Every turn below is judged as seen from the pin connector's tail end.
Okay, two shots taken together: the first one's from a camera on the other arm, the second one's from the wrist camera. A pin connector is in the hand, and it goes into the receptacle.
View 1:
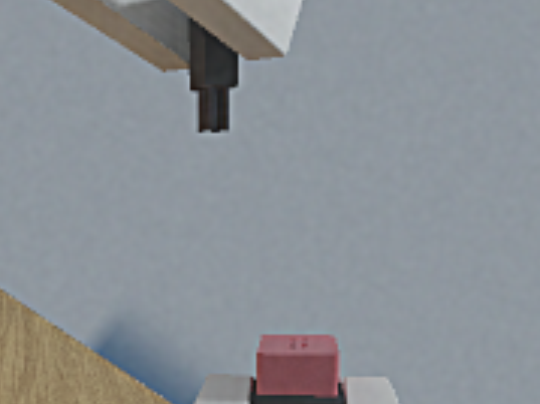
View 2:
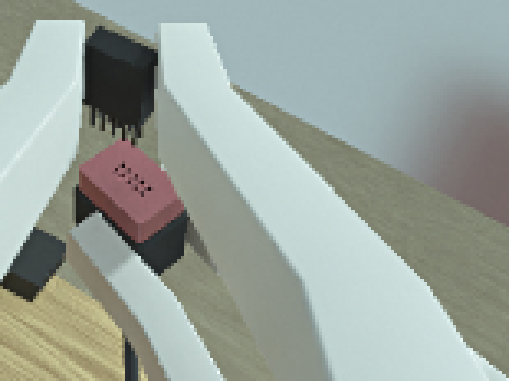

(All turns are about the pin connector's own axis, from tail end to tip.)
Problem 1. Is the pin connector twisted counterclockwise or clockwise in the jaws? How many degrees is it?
clockwise, 29°
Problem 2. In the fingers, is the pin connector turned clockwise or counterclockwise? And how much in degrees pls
clockwise, 29°
